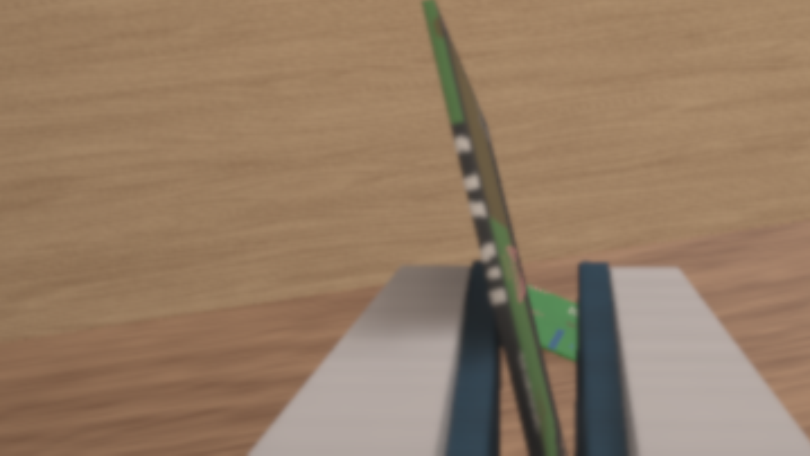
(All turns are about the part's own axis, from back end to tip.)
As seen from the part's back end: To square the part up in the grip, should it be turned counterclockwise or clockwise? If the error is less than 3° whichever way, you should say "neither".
clockwise
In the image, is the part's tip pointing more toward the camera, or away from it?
away
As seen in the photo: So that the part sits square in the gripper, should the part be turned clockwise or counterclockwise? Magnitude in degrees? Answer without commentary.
clockwise, 16°
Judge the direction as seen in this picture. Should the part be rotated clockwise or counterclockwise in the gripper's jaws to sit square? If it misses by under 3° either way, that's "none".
clockwise
